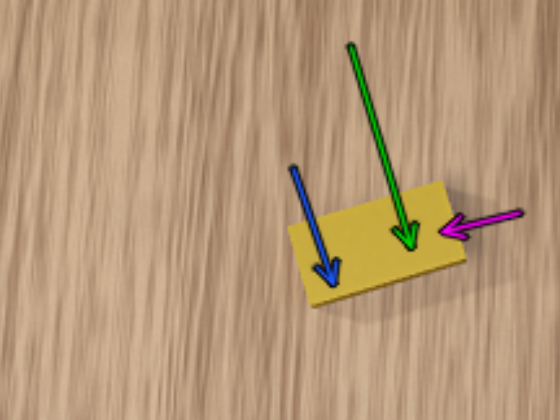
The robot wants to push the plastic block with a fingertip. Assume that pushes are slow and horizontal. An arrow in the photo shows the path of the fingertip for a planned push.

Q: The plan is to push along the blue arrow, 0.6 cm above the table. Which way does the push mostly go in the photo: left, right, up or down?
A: down

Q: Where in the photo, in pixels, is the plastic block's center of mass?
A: (377, 244)

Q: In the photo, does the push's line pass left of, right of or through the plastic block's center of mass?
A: Left of it

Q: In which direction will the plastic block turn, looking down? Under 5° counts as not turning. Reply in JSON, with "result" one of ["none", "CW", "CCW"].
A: {"result": "CCW"}
